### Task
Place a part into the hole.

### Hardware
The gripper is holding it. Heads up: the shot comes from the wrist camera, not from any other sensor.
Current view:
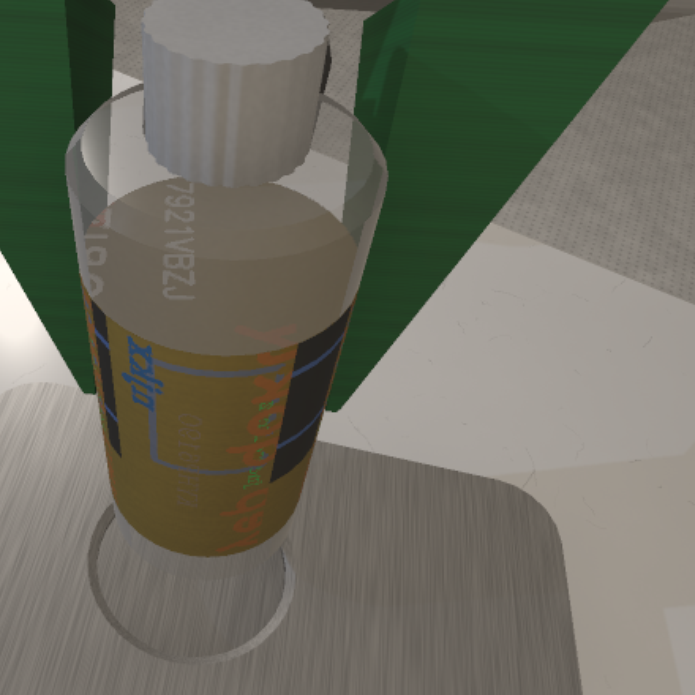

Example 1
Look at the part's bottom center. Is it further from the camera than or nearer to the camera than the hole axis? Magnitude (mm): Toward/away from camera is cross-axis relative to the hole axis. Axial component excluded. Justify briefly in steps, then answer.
Bottom at [204, 502], hole at [193, 559]
Gap along the axis ≈ 17.1 mm
Pushed straight in, it lands at [194, 539]
Its miss has a component of 19.7 px further from the camera
Scale that way ≈ 4.07 px/mm
Offset = 19.7 / 4.07 = 4.8 mm
=> further, 4.8 mm
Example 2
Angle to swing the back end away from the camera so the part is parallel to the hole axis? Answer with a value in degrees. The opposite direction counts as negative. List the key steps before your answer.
If it were straight, the part would be seen about 30° from end-on
It's seen about 32° from end-on
Its back end leans 32 - 30 = 2° further from the camera, so its bottom points nearer to the camera
=> -2
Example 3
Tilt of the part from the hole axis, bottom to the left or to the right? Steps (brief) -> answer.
Bottom at [204, 502]
50 mm back along its center line: [216, 318]
If it were straight, that would be at [246, 329]
The difference has a component of 32.5 px to the left
At about 7.02 px/mm, that's 32.5 / 7.02 = 4.6 mm
Its back end leans asin(4.6 / 50) = 5° that way, so its bottom points to the right
=> right
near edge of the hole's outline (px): [170, 651]
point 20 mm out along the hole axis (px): [204, 516]
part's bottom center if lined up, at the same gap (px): [202, 523]
